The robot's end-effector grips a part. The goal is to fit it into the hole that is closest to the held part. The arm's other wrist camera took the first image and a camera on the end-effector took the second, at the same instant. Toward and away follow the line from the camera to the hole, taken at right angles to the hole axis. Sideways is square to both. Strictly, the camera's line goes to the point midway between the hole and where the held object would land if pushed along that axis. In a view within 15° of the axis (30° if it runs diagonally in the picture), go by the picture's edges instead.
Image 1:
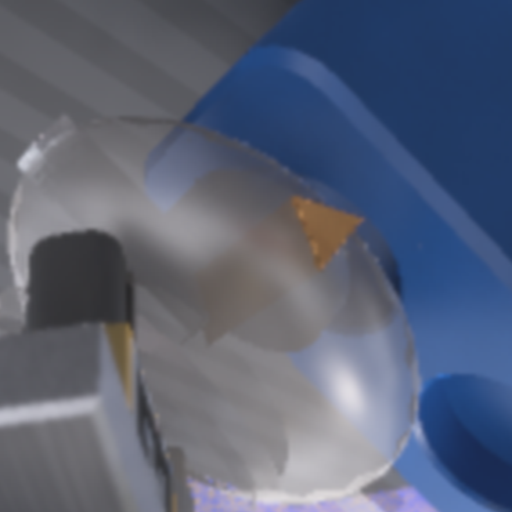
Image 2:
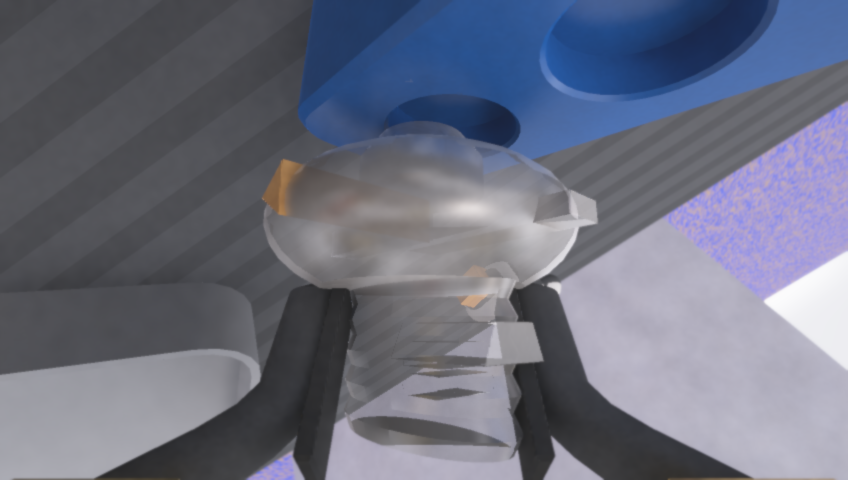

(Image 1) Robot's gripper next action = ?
Swing the part's tail end 2.8° towards the camera, pivoting on its tip. Move the part 0.0047 m right and 0.0029 m away from the camera. Then push it straight in.
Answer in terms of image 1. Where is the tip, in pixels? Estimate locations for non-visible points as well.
(287, 221)
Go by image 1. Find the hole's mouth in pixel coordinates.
(312, 255)
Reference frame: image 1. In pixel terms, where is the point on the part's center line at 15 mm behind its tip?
(212, 310)
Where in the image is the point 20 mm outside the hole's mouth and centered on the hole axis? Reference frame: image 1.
(212, 368)
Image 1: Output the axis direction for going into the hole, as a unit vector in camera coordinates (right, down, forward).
[0.59, -0.62, 0.52]
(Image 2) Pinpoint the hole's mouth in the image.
(451, 132)
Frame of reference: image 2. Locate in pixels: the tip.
(421, 142)
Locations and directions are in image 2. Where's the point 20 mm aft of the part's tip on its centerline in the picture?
(421, 253)
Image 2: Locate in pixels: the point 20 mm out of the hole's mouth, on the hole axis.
(445, 246)
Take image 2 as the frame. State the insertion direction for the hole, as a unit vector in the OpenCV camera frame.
[0.06, -0.97, 0.22]
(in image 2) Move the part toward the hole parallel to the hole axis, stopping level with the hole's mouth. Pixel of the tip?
(422, 137)
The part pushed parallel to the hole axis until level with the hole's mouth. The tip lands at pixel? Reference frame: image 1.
(292, 215)
